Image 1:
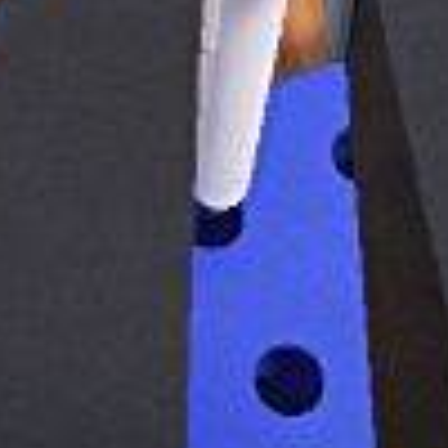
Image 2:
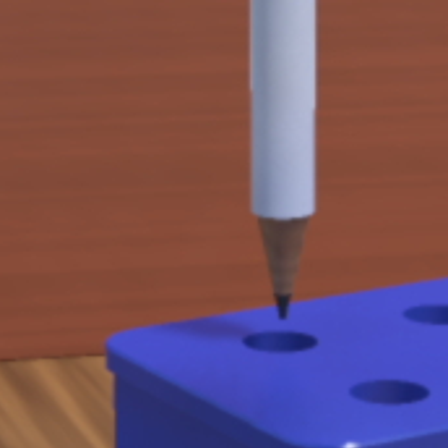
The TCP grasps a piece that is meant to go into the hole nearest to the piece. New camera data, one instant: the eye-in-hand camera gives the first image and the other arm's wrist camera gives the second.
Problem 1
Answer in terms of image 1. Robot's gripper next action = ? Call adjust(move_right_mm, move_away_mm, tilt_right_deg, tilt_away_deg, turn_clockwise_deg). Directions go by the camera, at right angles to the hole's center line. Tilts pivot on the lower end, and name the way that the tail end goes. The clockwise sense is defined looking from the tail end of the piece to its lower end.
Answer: adjust(-0.3, 0.5, 0, 0, 0)
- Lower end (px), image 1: (214, 213)
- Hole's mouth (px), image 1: (211, 216)
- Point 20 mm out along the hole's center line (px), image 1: (219, 168)
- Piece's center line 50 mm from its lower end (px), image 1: (236, 70)
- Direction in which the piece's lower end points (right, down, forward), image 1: [0.04, 0.50, 0.86]
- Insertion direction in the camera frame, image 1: [0.03, 0.51, 0.86]
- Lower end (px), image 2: (282, 318)
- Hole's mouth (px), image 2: (280, 341)
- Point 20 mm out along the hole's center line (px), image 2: (281, 187)
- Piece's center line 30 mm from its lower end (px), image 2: (282, 81)
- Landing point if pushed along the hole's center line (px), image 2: (282, 342)
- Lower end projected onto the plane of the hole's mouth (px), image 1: (212, 220)
